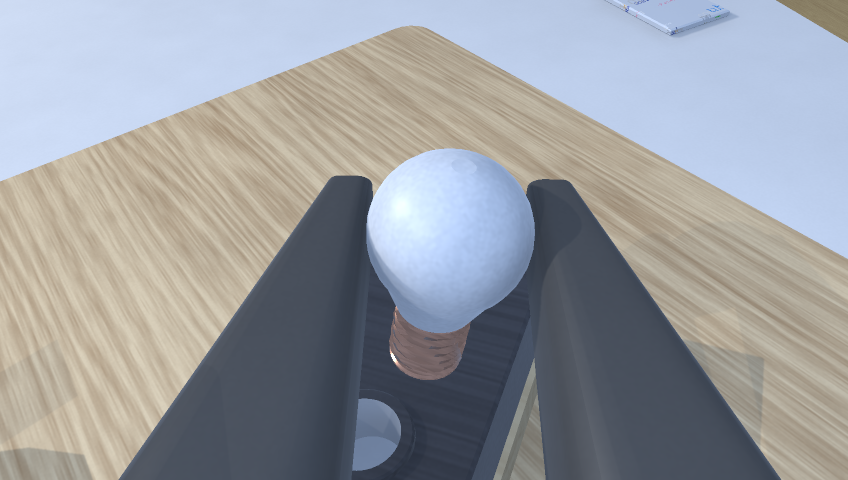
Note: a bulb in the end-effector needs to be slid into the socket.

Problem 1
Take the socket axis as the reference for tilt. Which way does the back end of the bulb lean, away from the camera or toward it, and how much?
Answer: Toward the camera, 2 degrees.

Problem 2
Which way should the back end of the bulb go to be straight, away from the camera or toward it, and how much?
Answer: Away from the camera, 2 degrees.

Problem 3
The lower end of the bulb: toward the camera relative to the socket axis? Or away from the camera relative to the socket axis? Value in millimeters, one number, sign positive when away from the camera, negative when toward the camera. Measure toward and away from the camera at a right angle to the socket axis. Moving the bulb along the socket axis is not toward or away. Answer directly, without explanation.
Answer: 4.9

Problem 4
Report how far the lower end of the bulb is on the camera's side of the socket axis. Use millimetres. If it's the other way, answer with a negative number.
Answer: -4.9

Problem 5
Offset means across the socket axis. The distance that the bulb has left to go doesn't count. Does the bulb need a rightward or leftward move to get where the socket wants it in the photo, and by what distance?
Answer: Leftward, 12.5 mm

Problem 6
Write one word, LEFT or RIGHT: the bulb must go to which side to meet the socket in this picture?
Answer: LEFT

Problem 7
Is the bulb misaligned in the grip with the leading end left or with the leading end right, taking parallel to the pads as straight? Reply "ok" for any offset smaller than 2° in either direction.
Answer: left
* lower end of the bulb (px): (424, 351)
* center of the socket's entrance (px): (360, 433)
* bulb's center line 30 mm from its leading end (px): (454, 210)
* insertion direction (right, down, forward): [0.07, 0.74, 0.67]
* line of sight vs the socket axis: 33°
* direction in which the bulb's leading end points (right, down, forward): [-0.13, 0.73, 0.67]
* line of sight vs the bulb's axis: 39°
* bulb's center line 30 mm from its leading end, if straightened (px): (410, 208)
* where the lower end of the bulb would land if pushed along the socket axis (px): (429, 395)
